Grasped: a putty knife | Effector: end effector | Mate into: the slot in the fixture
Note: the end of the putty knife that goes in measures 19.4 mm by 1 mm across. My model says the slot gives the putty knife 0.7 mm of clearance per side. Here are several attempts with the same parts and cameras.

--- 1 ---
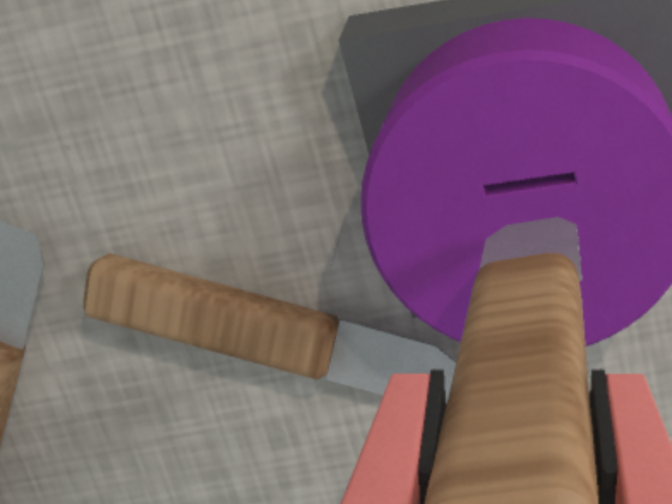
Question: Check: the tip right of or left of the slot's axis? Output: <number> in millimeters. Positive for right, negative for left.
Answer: 0.6
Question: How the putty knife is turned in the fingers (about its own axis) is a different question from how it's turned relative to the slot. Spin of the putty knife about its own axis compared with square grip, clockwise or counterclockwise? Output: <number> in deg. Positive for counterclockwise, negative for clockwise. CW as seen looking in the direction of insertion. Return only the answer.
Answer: 10
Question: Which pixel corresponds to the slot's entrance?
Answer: (529, 184)
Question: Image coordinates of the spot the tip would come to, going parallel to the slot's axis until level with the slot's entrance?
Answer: (532, 203)

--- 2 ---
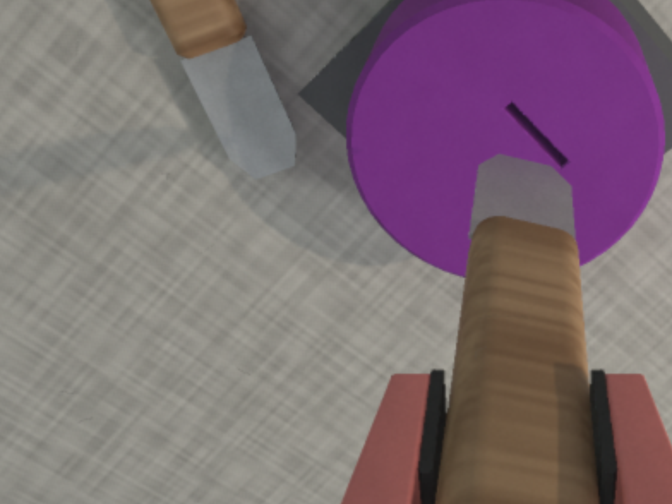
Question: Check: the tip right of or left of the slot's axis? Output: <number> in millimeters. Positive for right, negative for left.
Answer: -2.7
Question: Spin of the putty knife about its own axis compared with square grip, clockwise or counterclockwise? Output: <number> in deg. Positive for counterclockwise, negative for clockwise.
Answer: -14
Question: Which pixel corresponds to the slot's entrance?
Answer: (536, 135)
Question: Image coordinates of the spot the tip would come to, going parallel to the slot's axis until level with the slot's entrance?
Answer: (525, 113)

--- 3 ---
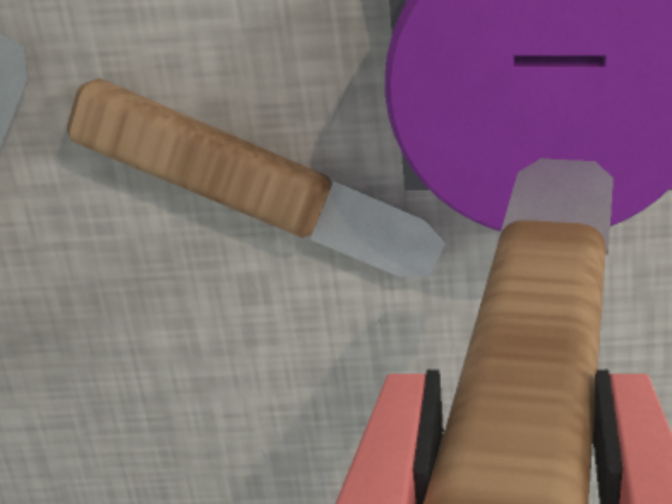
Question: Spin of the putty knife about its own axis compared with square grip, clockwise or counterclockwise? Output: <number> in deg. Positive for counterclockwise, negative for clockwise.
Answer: 0
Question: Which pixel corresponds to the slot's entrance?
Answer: (559, 61)
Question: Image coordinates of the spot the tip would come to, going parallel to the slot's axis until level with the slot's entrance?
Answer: (562, 113)
